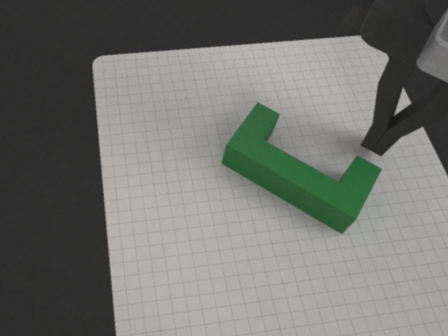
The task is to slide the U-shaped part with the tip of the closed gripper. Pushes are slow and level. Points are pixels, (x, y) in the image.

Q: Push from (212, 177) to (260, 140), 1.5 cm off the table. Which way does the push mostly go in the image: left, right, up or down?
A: right

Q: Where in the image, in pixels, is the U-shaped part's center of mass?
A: (295, 171)

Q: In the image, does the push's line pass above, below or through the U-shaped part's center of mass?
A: Above it

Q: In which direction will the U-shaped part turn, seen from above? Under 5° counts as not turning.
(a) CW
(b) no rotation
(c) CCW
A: a
